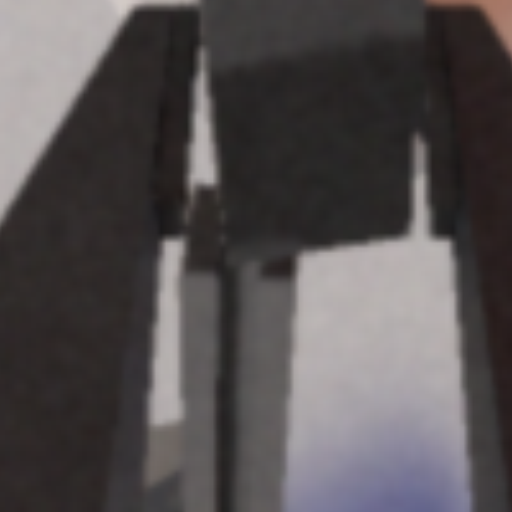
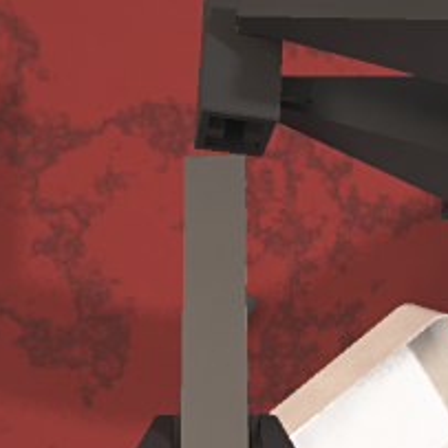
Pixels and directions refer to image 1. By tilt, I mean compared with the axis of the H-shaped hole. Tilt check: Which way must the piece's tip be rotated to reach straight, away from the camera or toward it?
The tip must be rotated 3° toward the camera.
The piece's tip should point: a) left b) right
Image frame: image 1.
a
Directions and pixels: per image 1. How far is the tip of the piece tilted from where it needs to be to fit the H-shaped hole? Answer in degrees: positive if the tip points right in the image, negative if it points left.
+4°
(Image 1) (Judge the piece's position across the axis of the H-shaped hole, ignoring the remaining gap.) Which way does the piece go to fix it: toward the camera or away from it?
Toward the camera, 3.3 mm.
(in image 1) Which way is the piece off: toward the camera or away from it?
Away from the camera, 3.3 mm.
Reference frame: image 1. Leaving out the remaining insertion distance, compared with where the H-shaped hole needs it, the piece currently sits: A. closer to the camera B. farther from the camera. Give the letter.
B
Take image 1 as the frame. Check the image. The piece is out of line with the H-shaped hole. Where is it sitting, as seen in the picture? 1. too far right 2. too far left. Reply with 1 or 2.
2
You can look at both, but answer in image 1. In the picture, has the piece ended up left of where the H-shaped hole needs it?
Yes
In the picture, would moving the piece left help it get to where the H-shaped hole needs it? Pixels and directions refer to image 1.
No
